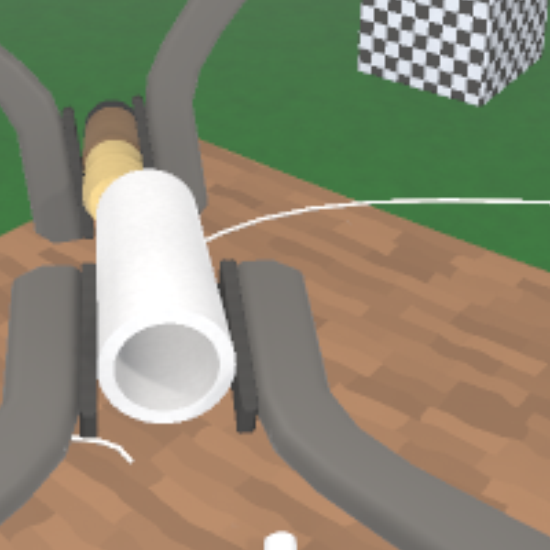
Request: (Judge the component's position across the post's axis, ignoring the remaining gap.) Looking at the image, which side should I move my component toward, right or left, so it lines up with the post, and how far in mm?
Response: Left, 3.8 mm
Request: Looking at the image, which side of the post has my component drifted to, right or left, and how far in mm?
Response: Right, 3.8 mm
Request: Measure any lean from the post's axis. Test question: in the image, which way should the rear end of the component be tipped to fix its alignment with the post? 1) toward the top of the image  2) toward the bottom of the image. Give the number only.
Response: 1
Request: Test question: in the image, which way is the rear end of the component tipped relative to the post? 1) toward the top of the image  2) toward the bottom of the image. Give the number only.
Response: 2
